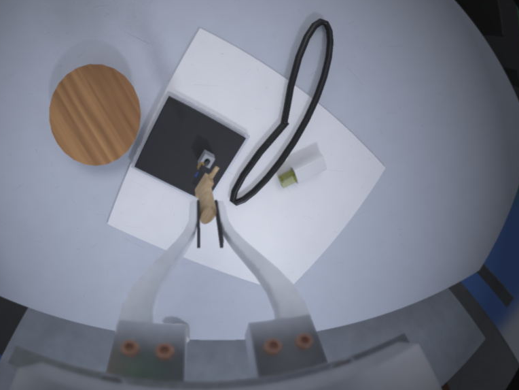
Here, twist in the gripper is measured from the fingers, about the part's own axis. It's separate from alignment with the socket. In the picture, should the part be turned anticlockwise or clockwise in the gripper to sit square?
anticlockwise
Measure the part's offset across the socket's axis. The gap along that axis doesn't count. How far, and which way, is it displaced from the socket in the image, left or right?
4.6 mm left
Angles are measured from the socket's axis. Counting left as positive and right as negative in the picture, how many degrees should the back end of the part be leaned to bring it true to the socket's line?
2°
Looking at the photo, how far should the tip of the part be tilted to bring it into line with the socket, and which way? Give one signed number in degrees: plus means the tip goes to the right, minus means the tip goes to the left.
2°
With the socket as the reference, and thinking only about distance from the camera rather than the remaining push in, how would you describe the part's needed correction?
Further from the camera
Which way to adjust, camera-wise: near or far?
Far.
